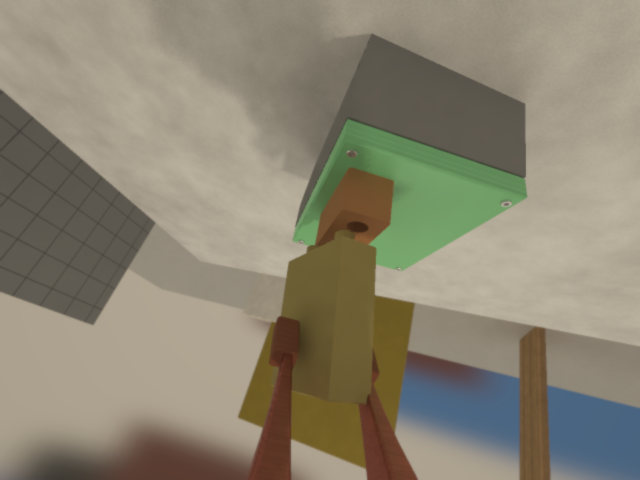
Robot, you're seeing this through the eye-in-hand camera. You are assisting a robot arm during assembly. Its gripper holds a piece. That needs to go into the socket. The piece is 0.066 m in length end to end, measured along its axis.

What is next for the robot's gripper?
Swing the piece's rear end 4° to the left and 4° toward the viewer, pivoting on its tip. Twist it 16° anticlockwise, as seen from its rear end. Move the piece 0.0082 m to the right. Then slide it straight in.
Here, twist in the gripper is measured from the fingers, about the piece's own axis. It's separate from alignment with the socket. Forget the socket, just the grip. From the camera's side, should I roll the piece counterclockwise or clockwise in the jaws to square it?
counterclockwise
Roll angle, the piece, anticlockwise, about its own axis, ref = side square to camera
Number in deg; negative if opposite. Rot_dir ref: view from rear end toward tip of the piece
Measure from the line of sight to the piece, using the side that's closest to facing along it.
-31
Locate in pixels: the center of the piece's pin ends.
[329, 241]
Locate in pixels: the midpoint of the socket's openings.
[347, 238]
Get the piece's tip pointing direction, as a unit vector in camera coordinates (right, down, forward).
[0.12, -0.92, 0.37]
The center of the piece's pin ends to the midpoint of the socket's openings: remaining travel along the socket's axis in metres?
0.0028 m
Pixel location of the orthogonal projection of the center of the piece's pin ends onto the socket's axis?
[346, 243]
